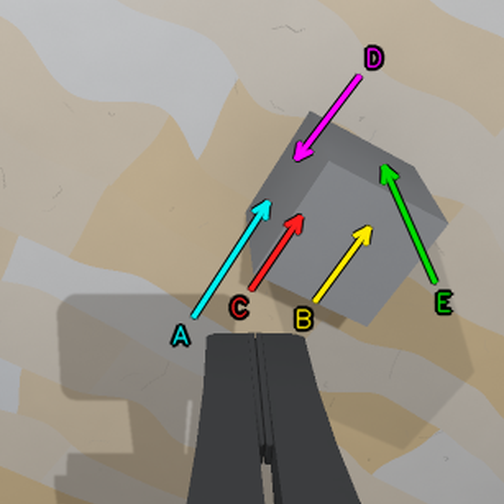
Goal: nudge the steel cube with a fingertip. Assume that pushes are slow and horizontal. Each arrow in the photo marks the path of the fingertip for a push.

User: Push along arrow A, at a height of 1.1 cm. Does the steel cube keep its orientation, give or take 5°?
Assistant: No
